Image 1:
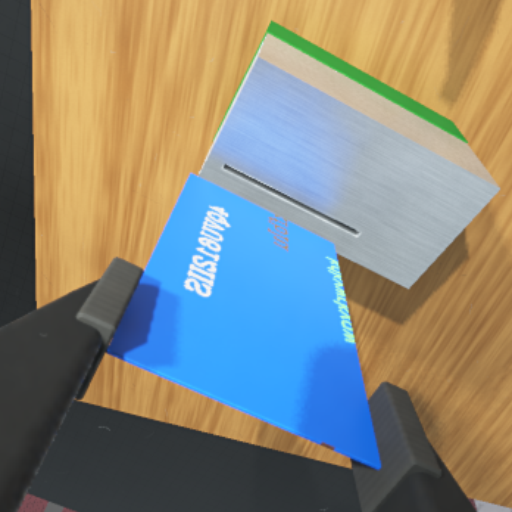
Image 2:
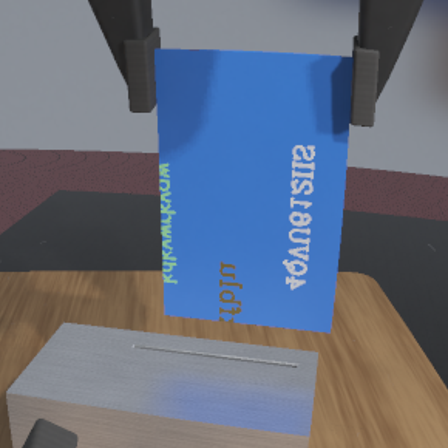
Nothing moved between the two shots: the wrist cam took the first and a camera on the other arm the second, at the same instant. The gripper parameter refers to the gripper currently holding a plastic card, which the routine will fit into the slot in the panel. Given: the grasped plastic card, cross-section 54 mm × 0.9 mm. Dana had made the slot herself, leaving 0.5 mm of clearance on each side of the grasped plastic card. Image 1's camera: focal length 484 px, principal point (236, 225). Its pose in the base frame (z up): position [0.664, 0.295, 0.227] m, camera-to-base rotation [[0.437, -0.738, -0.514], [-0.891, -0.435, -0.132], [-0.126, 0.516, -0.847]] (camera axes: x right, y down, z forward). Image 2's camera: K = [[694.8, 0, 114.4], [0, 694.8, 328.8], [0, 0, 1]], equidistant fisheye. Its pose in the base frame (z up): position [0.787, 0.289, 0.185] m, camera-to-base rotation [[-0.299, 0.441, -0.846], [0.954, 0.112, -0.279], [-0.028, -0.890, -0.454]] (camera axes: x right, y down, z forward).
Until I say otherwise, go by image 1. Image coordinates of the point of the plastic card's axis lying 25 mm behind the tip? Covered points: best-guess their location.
(260, 245)
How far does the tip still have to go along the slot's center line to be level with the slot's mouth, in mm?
12.2 mm
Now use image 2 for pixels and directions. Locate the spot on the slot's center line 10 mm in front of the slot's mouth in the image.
(215, 328)
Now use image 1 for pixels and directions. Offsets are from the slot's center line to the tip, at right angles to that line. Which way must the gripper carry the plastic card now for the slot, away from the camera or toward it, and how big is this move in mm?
Away from the camera, 2.2 mm.
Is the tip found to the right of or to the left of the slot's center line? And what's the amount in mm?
9.7 mm left
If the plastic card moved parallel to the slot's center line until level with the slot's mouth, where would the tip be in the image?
(266, 193)
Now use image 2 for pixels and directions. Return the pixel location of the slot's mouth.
(214, 355)
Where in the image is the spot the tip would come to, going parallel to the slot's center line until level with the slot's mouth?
(244, 356)
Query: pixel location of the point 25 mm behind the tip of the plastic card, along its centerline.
(249, 253)
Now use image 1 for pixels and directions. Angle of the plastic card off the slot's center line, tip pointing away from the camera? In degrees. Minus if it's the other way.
5.1
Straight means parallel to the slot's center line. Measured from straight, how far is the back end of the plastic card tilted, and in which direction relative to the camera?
5.1°, toward the camera
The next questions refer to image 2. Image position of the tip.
(246, 323)
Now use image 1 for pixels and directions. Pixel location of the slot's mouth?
(292, 201)
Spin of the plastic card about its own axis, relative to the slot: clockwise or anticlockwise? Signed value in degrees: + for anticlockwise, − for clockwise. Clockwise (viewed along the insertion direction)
0.0
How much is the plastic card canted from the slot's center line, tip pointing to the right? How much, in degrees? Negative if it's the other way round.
-2.5
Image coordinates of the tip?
(263, 209)
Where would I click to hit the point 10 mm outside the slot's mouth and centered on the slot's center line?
(291, 215)
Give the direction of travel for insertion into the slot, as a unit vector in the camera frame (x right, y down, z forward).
[0.13, -0.52, 0.85]
